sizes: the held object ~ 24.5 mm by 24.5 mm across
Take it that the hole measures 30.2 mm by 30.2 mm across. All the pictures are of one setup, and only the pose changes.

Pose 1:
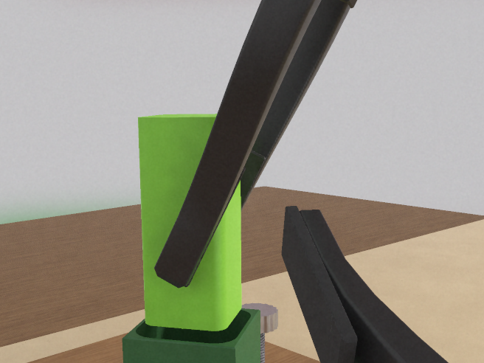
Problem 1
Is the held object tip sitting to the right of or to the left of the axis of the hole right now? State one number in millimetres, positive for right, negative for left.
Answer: 0
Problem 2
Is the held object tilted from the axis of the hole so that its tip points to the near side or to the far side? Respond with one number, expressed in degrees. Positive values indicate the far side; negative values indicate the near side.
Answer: 0
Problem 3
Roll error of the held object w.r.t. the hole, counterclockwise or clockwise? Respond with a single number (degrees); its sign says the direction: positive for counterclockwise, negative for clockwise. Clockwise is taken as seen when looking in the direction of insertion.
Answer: 0
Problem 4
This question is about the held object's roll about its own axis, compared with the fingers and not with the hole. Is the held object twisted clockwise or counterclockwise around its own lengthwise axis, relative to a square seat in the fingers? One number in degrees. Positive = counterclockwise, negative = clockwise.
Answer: 0
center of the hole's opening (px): (194, 322)
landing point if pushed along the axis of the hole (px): (194, 322)
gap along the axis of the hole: 2 mm

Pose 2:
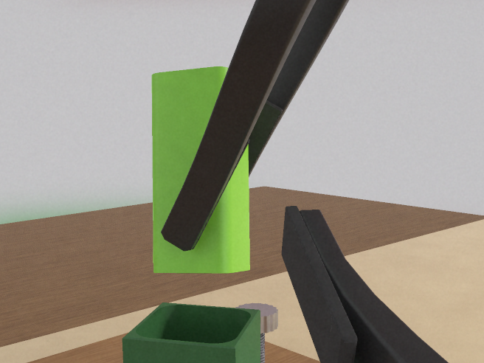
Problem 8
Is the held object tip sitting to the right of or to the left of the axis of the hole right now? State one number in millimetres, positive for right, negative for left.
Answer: 3
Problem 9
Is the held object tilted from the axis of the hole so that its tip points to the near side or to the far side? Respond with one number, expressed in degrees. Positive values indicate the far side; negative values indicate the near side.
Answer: -13
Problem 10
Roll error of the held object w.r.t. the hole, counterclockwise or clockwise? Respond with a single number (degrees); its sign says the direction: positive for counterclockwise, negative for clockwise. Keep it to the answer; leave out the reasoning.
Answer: -3
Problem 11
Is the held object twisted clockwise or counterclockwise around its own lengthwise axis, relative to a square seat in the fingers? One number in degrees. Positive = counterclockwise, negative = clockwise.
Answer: 2
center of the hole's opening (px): (194, 322)
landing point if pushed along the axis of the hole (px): (203, 316)
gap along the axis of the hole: 14 mm

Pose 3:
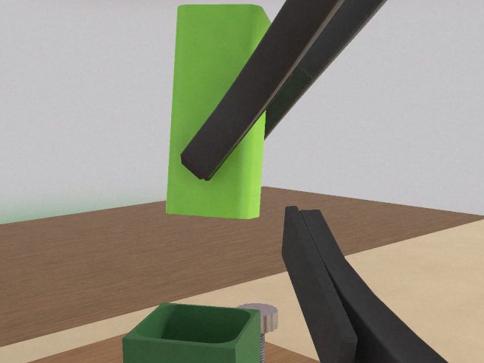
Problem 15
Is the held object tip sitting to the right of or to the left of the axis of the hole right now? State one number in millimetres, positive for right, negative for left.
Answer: 6
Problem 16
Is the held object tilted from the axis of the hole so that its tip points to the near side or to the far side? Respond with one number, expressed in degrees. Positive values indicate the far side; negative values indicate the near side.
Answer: -8
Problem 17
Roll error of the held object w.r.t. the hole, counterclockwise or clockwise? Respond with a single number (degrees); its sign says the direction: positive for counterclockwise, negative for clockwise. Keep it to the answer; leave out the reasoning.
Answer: 2
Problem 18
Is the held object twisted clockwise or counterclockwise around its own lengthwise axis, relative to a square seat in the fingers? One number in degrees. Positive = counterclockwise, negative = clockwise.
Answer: 5
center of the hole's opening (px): (194, 322)
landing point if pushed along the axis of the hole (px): (215, 316)
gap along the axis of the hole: 32 mm

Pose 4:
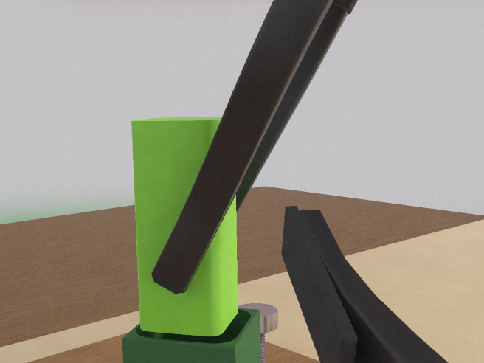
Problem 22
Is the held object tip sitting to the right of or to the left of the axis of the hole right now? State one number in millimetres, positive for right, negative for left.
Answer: -1
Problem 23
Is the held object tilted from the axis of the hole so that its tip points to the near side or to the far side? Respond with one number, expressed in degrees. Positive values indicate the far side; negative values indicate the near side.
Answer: 0
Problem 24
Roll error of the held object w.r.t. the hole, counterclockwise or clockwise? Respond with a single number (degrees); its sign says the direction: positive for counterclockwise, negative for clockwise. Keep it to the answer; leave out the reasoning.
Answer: 0
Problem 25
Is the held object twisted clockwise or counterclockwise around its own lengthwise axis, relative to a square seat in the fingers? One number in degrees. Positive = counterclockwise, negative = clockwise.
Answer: -3
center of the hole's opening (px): (194, 322)
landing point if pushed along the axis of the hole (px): (190, 325)
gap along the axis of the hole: 2 mm

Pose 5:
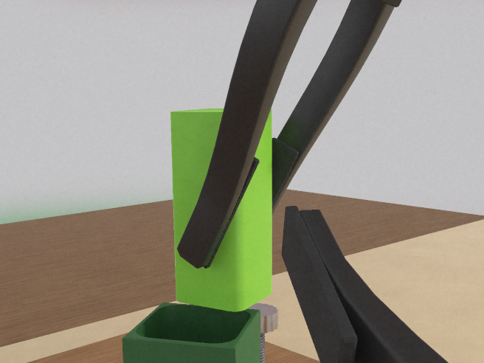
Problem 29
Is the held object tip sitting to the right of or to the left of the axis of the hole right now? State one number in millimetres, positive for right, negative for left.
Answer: 9
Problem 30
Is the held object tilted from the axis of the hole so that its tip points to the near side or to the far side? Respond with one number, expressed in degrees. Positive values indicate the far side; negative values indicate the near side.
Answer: 1
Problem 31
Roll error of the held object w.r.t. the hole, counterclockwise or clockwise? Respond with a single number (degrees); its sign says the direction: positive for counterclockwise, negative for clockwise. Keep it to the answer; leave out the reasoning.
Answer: -15
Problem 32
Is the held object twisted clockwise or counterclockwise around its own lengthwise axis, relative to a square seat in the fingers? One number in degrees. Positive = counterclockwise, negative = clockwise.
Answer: 0
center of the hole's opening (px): (194, 322)
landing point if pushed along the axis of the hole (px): (224, 305)
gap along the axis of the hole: 3 mm

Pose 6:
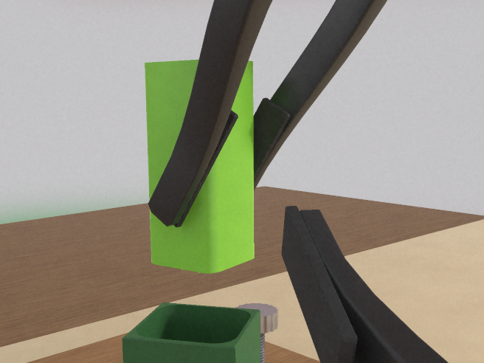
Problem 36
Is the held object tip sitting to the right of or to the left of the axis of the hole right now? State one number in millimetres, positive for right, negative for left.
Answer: 3
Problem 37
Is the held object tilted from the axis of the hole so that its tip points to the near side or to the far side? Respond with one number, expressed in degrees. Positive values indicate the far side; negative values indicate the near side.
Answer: 0
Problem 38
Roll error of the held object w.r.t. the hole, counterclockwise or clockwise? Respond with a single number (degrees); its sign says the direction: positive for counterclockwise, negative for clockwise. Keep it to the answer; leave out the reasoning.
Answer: -20
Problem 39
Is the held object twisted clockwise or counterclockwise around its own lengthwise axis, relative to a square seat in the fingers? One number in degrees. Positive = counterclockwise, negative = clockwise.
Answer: 0
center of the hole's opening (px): (194, 322)
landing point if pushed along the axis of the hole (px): (204, 314)
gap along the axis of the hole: 17 mm

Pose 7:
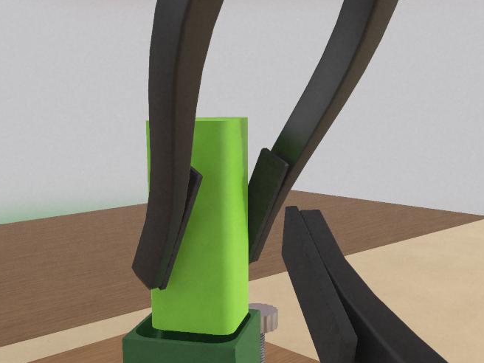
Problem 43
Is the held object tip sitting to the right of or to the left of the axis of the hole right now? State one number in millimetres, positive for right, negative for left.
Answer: 2
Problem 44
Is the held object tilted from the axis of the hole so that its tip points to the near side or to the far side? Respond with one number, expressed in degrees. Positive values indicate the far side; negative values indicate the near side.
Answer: 0
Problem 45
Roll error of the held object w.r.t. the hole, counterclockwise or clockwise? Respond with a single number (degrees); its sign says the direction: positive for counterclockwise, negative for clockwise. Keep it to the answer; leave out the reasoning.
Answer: 0
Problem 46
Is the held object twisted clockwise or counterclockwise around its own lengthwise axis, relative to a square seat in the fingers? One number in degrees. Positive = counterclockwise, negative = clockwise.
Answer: 31
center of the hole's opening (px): (194, 322)
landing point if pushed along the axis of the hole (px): (201, 322)
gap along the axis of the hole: 1 mm

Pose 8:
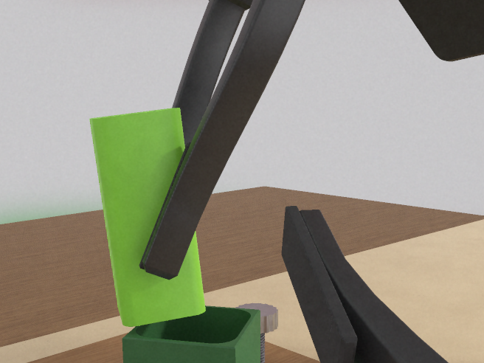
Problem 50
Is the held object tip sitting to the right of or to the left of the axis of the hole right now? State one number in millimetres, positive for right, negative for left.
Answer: -10
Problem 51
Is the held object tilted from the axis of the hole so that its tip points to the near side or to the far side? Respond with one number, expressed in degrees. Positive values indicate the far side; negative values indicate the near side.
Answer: -1
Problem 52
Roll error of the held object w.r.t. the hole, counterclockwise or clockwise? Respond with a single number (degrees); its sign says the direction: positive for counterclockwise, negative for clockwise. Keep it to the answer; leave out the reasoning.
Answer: 28
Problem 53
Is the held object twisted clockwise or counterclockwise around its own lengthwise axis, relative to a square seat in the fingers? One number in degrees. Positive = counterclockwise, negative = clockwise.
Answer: -3
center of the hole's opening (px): (194, 322)
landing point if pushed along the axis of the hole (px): (160, 319)
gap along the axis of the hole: 4 mm
